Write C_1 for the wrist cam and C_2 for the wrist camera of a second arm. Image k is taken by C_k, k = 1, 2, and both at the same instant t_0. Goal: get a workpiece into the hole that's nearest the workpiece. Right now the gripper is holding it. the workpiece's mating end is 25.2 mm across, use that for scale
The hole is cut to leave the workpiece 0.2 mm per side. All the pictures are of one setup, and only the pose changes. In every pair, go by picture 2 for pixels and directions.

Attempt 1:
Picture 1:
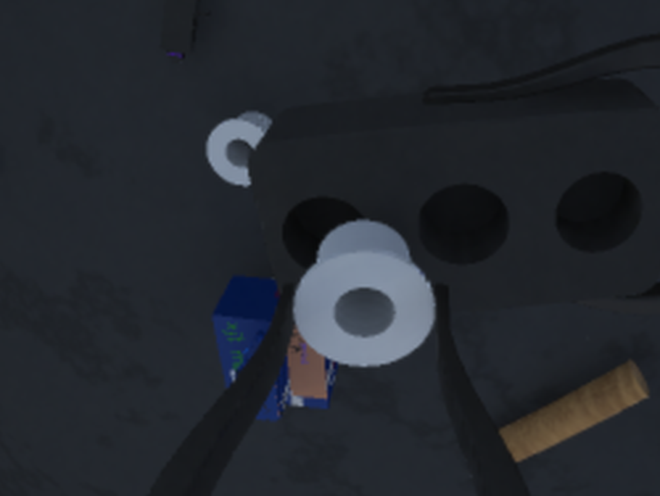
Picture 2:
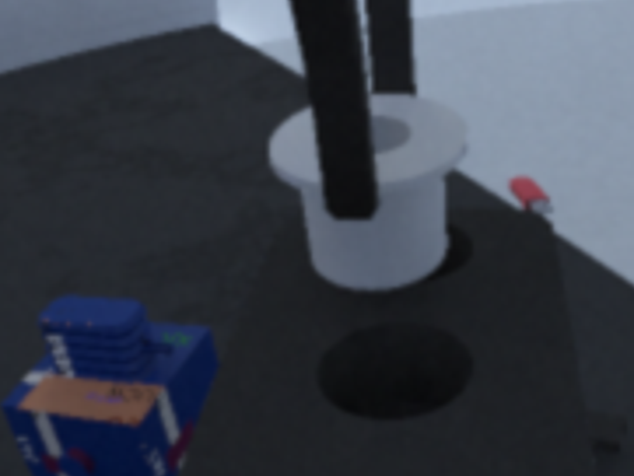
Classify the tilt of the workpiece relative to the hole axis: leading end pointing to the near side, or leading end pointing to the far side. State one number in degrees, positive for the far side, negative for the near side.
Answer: 6
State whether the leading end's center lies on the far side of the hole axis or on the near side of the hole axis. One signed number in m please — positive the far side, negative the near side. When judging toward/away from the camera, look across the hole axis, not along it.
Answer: -0.0098
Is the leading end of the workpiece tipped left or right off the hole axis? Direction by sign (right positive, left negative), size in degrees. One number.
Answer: 0
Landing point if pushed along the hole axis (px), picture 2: (381, 276)

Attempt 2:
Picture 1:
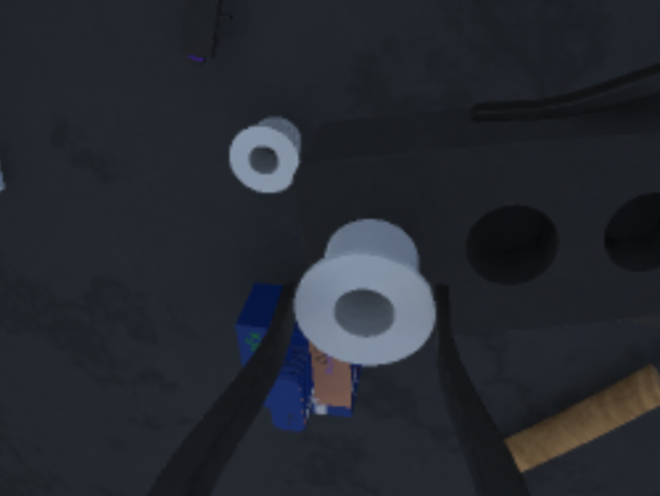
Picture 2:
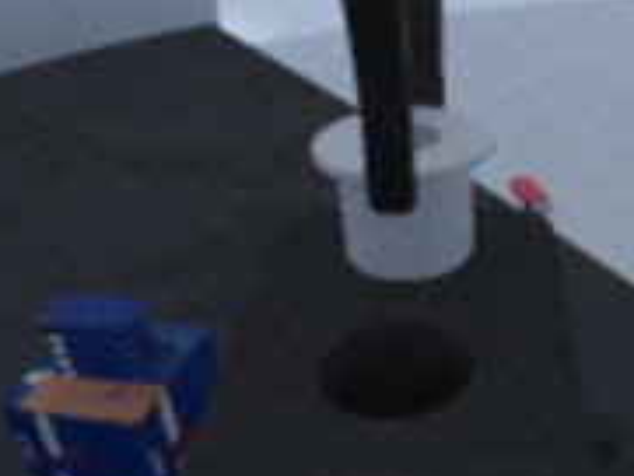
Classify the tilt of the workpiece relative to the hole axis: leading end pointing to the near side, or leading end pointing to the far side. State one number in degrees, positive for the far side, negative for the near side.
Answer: 0
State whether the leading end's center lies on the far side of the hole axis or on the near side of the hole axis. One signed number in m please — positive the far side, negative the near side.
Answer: 0.0000
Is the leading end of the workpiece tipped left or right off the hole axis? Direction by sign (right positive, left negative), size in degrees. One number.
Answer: 0
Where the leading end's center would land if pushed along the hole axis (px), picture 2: (410, 249)
